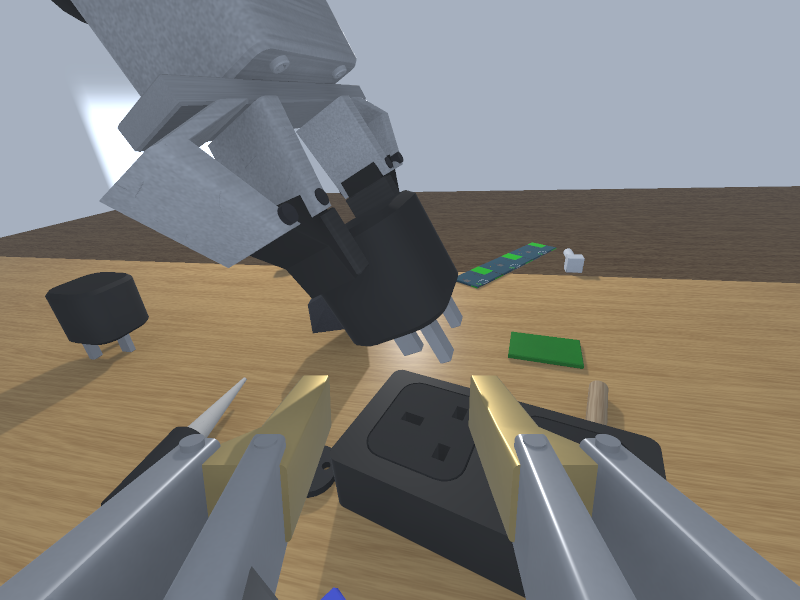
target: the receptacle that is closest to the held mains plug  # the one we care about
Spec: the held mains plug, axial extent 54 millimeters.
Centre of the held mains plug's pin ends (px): (431, 346)
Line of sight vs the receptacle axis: 44.5 deg
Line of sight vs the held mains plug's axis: 63.7 deg
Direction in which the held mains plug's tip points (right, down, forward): [0.50, 0.81, 0.30]
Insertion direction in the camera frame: [0.05, 0.90, 0.44]
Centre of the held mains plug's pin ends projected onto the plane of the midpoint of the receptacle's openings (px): (432, 414)
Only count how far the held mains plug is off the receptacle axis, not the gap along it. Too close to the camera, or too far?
Too far.
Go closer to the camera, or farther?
Closer.
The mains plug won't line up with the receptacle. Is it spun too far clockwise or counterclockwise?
It's spun 9.7° too far counterclockwise.
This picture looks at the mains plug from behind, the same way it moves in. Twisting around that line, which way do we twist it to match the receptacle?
Clockwise.
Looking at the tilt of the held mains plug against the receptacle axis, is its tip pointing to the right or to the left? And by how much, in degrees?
27.2 deg right
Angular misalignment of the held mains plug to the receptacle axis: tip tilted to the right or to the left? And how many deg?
27.2 deg right
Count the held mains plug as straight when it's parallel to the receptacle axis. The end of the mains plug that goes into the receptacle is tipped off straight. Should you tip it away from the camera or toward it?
away
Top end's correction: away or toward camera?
toward
